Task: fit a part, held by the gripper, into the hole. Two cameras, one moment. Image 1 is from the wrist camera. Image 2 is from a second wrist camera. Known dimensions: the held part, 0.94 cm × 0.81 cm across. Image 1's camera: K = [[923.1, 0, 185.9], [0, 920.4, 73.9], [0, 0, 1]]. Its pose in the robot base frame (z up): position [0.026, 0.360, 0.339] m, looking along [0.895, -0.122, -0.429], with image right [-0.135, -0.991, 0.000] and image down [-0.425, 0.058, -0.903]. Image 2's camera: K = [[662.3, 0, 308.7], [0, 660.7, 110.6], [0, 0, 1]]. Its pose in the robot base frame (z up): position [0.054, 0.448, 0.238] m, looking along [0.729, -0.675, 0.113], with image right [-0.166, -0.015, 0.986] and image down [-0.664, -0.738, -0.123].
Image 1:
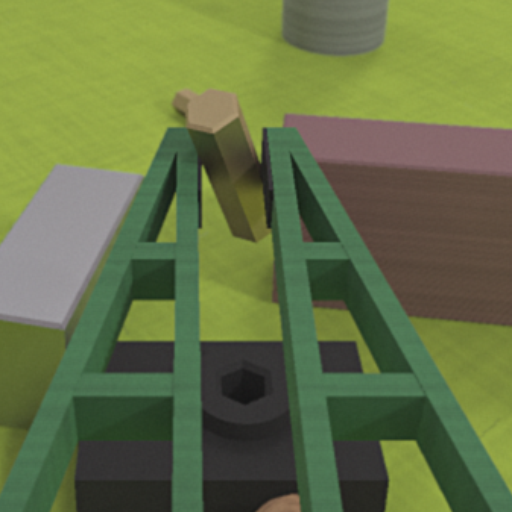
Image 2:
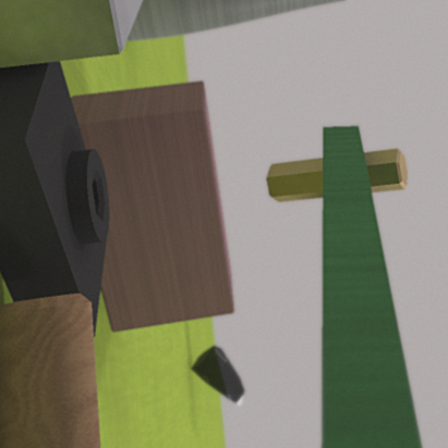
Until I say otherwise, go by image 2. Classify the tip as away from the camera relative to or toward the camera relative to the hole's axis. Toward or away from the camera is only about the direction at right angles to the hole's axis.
toward

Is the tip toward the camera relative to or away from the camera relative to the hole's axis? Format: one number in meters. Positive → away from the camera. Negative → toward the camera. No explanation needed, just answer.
-0.0022

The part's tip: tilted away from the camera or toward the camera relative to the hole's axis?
away

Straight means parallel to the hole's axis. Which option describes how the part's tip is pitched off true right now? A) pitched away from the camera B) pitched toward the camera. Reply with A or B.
A

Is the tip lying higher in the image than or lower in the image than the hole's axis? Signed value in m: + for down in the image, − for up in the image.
0.0028

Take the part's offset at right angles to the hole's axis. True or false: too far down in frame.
True
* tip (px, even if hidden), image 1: (254, 222)
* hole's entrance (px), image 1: (243, 381)
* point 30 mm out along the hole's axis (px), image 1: (248, 258)
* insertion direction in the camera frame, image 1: [0.00, 0.90, 0.43]
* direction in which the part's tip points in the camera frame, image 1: [0.27, 0.67, 0.69]
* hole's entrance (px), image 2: (98, 195)
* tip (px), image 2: (273, 183)
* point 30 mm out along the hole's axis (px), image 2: (228, 177)
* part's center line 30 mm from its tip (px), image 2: (397, 169)
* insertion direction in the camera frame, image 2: [-0.99, 0.12, -0.11]
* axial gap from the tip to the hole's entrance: 0.0403 m
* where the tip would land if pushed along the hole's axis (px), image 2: (98, 207)
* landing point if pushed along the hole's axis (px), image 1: (248, 394)
